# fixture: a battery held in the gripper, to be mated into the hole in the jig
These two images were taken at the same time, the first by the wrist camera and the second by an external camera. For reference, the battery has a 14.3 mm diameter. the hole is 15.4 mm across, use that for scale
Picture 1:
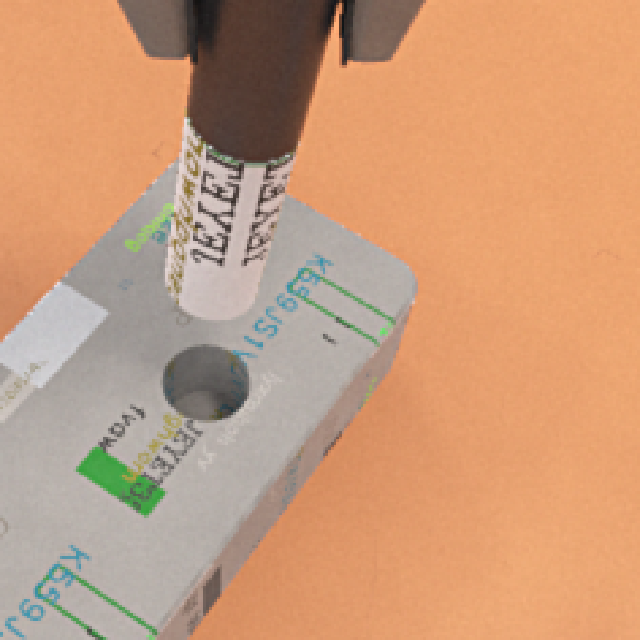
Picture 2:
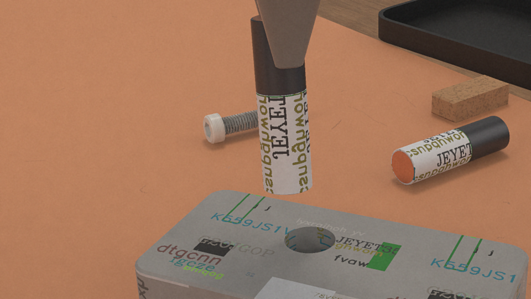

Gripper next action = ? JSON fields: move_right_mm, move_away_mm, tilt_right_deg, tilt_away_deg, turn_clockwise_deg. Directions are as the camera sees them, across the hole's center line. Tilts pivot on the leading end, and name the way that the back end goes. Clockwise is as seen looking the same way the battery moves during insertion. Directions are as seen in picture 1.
{"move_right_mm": -1.1, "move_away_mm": -5.7, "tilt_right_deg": -8, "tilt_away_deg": 0, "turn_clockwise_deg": 0}
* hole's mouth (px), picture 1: (206, 382)
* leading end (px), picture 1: (211, 283)
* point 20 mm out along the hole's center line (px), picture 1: (204, 305)
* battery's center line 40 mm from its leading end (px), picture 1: (263, 30)
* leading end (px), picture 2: (288, 187)
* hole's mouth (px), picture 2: (309, 239)
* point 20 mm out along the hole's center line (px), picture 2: (307, 180)
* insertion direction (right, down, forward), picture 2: [0.05, 0.90, 0.43]
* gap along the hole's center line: 18.0 mm
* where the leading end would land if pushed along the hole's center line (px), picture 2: (290, 240)
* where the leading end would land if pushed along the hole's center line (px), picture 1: (212, 354)
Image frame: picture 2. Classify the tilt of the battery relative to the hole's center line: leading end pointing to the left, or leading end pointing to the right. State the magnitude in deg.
right, 1 degree
